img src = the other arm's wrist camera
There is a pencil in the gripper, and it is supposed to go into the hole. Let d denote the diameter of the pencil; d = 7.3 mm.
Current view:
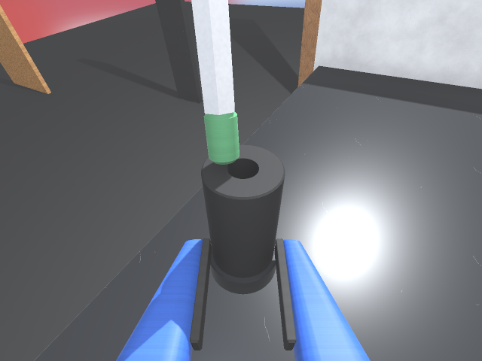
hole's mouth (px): (243, 168)
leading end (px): (224, 159)
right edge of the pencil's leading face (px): (235, 159)
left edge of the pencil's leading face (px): (213, 160)
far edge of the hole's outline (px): (242, 158)
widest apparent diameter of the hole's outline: 32 px
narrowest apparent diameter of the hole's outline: 21 px
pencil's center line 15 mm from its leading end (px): (218, 94)
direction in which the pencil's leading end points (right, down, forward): [0.05, 0.87, 0.49]
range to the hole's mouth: 6.5 cm
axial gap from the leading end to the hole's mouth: 1.9 mm
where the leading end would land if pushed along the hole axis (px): (224, 166)
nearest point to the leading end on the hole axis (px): (243, 161)
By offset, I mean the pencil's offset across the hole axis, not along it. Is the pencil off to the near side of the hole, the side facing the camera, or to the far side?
far
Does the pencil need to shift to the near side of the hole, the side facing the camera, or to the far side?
near
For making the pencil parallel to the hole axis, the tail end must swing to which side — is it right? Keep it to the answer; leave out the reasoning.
yes
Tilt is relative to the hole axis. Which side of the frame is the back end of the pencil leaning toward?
Left
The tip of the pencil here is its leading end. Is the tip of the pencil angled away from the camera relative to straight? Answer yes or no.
no
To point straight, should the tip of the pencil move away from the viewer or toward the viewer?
away
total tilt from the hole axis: 15 degrees
